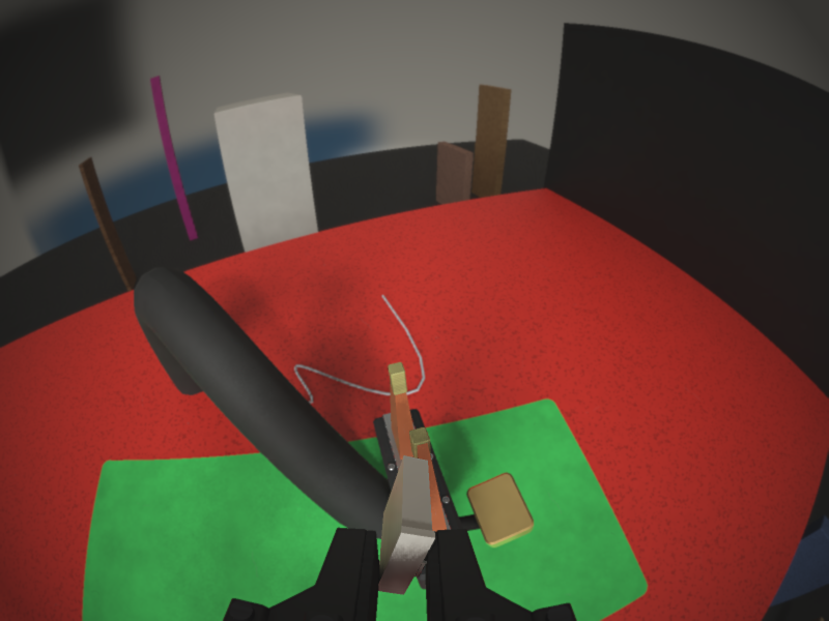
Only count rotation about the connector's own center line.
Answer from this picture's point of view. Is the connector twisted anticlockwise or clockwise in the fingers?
clockwise

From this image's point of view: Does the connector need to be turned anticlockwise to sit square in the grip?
yes
